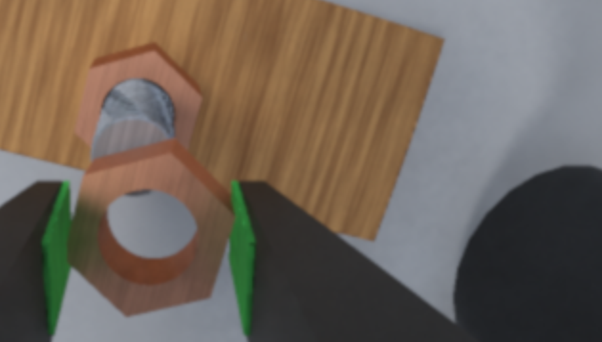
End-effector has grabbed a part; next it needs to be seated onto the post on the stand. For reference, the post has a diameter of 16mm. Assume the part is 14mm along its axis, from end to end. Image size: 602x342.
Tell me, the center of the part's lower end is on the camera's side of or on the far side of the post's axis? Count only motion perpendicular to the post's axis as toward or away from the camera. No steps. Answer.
Far side
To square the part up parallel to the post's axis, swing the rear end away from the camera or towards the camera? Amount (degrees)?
Away, 5 deg
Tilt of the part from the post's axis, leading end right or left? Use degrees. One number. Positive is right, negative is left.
4
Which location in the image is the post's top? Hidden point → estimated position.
(132, 157)
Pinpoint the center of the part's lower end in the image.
(153, 215)
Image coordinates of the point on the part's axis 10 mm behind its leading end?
(149, 231)
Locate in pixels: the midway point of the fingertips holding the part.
(150, 221)
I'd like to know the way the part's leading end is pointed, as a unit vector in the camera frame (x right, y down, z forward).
[0.06, -0.23, 0.97]
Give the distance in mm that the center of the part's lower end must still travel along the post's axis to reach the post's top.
3.0 mm
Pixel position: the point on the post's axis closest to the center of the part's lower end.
(132, 162)
